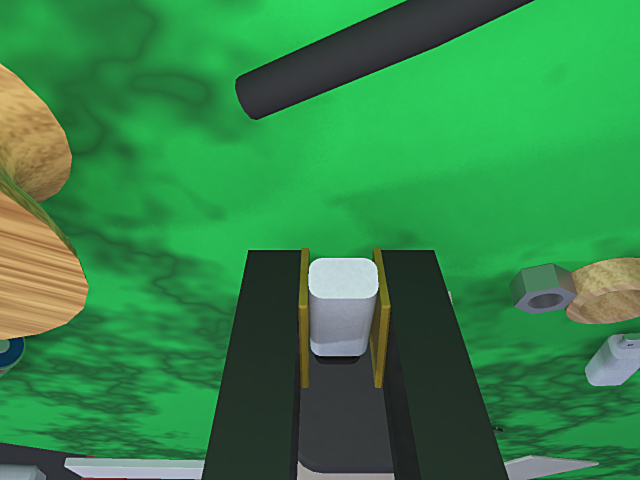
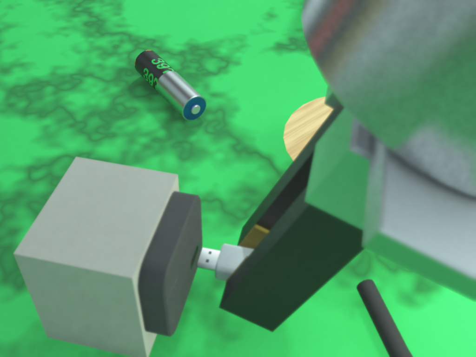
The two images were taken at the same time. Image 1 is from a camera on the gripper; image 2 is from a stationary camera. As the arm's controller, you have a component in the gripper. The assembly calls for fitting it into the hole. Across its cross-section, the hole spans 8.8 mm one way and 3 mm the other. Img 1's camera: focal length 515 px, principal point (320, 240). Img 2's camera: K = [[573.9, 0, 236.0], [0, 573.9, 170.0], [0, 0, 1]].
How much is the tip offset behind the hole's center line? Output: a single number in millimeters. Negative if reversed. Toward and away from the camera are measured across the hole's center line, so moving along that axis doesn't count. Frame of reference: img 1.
0.1
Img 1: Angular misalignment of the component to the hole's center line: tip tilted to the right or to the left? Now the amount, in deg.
0 deg
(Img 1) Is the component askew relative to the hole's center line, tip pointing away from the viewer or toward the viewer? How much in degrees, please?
0 deg
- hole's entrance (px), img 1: (337, 354)
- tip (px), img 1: (337, 351)
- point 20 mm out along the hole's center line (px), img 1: (340, 317)
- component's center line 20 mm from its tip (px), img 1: (340, 313)
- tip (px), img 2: (199, 257)
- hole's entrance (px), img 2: (194, 256)
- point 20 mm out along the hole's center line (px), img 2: (250, 267)
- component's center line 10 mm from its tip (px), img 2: (227, 262)
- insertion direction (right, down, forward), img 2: [-0.97, -0.17, 0.15]
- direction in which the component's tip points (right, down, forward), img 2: [-0.97, -0.17, 0.15]
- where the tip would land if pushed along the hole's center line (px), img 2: (194, 256)
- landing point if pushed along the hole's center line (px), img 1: (337, 354)
